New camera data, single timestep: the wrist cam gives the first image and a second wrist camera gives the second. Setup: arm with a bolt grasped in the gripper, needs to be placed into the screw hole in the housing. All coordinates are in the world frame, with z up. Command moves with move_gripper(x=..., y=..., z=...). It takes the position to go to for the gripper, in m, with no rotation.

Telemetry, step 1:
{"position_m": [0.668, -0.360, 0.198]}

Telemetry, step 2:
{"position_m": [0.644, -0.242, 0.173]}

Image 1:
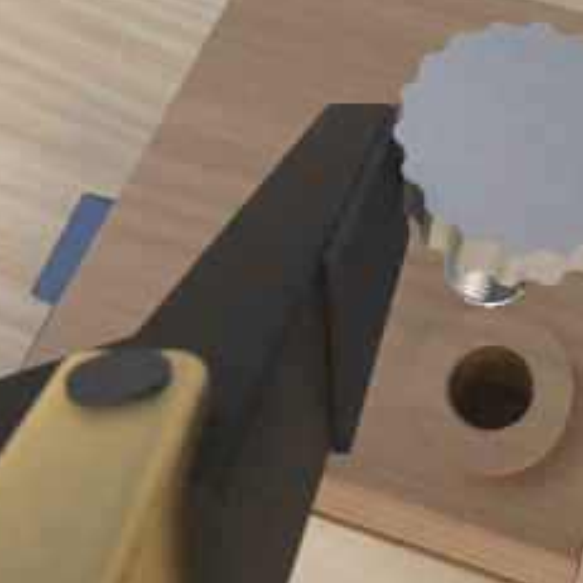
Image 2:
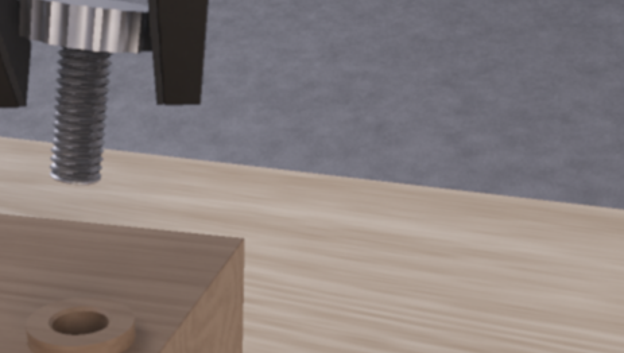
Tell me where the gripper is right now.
[0.644, -0.242, 0.173]
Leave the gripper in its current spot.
move_gripper(x=0.644, y=-0.242, z=0.173)
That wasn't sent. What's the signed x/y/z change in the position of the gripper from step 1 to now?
[-0.024, 0.118, -0.025]
